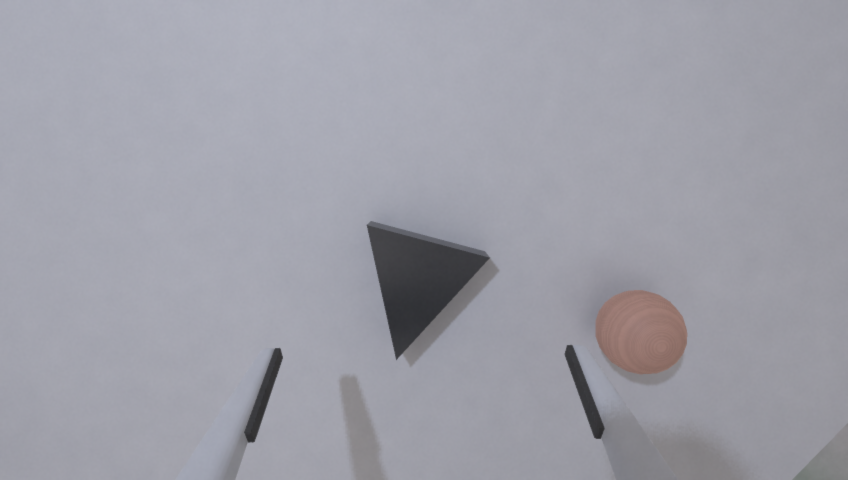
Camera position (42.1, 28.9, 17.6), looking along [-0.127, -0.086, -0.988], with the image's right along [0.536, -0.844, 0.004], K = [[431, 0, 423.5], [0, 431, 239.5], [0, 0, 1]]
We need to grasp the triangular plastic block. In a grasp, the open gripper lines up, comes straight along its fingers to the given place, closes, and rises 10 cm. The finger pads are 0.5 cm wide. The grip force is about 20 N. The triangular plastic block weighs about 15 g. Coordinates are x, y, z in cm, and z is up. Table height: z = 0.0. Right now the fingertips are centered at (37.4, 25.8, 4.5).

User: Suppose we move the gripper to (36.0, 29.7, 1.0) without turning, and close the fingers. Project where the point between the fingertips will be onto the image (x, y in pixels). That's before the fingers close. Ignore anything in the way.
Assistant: (323, 292)

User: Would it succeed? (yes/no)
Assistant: no

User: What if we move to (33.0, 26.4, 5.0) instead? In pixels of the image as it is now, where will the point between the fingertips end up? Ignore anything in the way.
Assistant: (335, 457)
